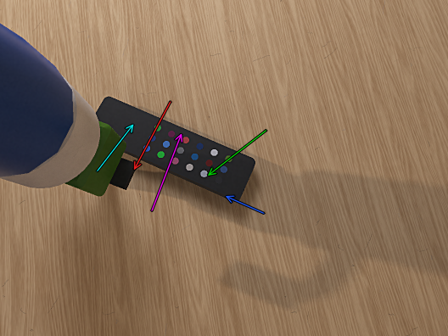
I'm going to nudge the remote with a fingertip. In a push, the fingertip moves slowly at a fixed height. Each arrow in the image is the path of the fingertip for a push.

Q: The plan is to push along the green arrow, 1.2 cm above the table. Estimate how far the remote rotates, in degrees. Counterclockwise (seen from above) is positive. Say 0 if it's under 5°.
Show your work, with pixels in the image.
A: The push goes from (266, 130) to (208, 174).
In the image, it goes mostly left.
The center of mass is at (171, 148).
The push's line passes below the center of mass.
Pushing left, below the center of mass, turns it clockwise.
Answer: -23
